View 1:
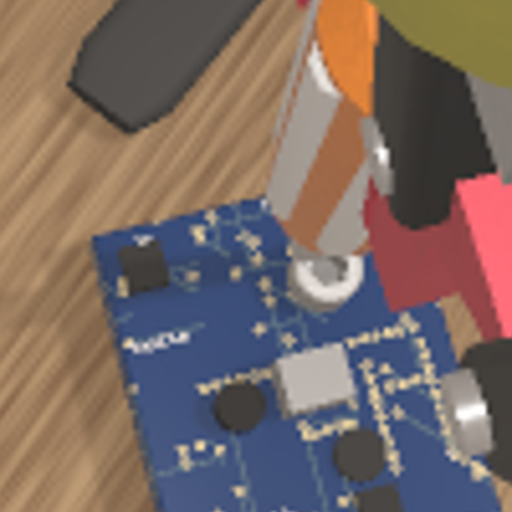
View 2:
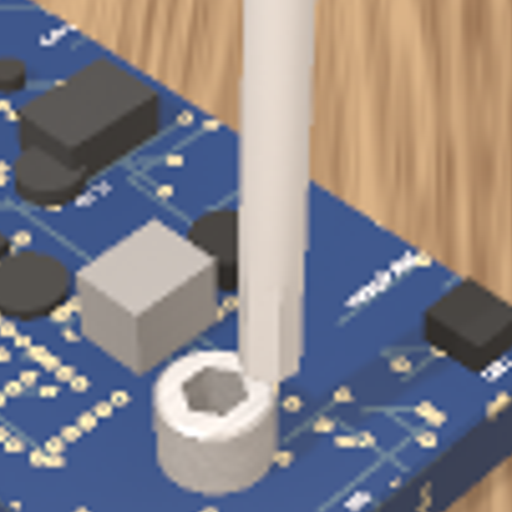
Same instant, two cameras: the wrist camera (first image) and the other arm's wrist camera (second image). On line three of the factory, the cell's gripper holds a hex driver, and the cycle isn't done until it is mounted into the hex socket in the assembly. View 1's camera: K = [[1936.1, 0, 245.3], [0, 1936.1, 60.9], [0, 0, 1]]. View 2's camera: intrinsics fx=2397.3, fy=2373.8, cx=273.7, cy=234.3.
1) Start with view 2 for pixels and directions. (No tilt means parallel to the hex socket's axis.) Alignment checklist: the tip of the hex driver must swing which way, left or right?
right

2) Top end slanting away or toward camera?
away

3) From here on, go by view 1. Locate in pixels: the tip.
[305, 246]

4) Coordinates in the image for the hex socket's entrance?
[329, 267]

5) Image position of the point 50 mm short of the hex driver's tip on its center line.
[335, 191]

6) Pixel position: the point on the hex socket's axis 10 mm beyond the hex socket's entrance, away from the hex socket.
[342, 251]

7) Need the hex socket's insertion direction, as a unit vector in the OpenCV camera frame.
[-0.13, 0.31, 0.94]

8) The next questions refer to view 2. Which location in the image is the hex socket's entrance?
[214, 390]

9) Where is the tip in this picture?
[268, 367]

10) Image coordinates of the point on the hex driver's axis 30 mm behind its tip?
[278, 43]

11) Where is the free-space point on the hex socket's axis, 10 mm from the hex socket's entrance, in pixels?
[211, 303]

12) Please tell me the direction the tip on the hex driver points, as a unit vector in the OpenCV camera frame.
[-0.02, 0.81, 0.59]

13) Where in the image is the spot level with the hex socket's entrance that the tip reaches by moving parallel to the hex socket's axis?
[268, 390]

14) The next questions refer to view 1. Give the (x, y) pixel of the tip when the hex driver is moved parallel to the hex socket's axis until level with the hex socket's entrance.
[302, 250]

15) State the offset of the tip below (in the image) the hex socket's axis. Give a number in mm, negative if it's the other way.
-2.1

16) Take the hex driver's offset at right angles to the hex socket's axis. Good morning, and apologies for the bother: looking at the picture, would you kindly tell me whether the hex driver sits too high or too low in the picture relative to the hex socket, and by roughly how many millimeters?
Too high, by 2.1 mm
